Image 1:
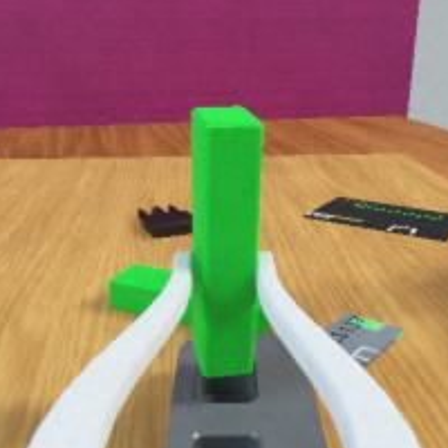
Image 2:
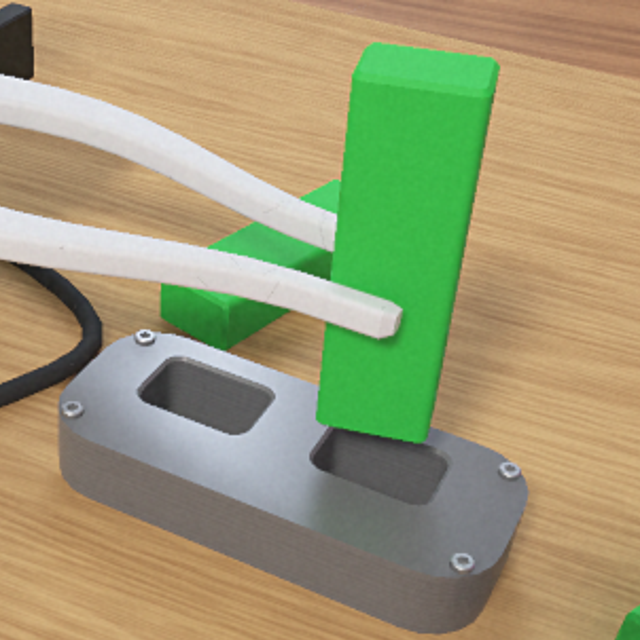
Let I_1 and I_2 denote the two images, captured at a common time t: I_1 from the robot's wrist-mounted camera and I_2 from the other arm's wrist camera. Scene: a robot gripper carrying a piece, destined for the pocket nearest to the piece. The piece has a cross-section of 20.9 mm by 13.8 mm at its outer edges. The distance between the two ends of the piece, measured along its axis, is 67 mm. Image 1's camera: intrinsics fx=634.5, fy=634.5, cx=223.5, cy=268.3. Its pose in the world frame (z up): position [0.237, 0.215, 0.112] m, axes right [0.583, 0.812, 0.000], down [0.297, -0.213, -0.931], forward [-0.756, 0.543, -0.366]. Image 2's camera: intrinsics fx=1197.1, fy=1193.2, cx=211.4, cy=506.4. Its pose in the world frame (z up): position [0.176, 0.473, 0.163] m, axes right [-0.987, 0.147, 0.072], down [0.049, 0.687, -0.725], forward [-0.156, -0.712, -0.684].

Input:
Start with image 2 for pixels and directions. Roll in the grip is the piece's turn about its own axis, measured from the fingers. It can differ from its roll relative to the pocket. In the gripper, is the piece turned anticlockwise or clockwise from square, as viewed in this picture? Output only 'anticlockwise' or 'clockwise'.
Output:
anticlockwise
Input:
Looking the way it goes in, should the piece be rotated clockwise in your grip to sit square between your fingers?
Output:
Yes
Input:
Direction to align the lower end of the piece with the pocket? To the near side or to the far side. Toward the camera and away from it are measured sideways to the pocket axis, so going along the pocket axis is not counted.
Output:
Near side
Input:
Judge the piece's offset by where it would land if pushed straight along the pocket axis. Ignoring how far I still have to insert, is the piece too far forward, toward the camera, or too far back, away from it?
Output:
It's too far back.
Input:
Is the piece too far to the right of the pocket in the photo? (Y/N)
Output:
N
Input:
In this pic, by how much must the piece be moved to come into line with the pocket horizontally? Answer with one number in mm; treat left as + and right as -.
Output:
-2.9 mm
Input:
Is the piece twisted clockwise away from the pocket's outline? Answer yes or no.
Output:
No
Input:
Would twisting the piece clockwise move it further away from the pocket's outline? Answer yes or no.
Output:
No
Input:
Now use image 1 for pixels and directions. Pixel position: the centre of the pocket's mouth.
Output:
(225, 378)
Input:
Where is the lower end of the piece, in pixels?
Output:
(221, 357)
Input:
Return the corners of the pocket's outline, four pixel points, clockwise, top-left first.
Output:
(198, 358), (252, 358), (256, 401), (195, 401)
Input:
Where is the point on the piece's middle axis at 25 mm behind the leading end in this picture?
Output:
(223, 276)
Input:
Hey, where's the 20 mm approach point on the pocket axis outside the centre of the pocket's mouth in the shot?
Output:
(225, 316)
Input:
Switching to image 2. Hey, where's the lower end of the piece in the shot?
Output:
(375, 414)
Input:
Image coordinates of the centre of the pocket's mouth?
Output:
(381, 459)
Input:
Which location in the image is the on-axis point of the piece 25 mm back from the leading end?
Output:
(392, 302)
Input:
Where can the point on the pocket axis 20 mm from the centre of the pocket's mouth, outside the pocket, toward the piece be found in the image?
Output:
(399, 376)
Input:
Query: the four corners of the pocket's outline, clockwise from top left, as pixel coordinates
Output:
(341, 415), (453, 457), (424, 507), (307, 462)
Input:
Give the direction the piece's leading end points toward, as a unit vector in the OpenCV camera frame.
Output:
[-0.02, 0.73, 0.68]
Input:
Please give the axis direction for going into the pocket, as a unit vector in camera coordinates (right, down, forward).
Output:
[-0.07, 0.73, 0.68]
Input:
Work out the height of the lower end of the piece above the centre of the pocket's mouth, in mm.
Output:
8.8
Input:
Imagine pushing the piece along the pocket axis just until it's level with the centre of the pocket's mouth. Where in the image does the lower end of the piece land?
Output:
(367, 450)
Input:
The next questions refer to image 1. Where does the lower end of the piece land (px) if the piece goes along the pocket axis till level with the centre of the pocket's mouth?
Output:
(221, 384)
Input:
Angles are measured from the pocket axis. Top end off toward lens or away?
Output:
toward
